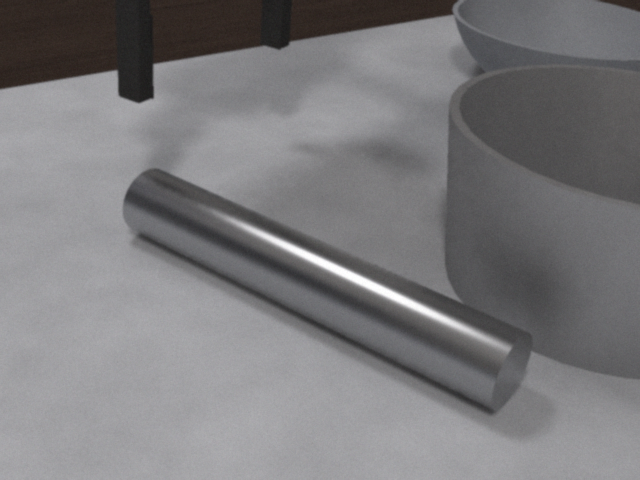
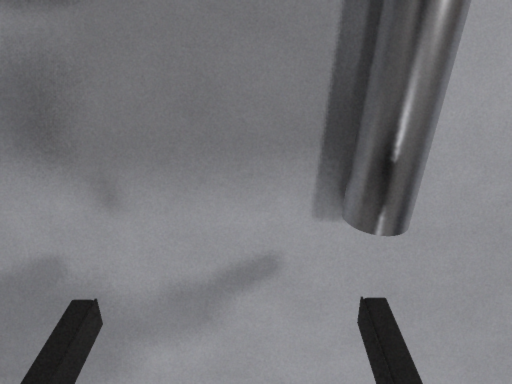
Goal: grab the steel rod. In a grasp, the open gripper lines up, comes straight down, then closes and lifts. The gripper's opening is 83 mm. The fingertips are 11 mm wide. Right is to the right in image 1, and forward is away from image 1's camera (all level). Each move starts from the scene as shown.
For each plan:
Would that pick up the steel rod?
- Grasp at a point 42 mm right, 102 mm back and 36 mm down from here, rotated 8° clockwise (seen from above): Yes.
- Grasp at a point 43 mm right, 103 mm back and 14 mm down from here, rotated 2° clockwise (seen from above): No.
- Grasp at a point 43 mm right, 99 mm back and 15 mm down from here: No.
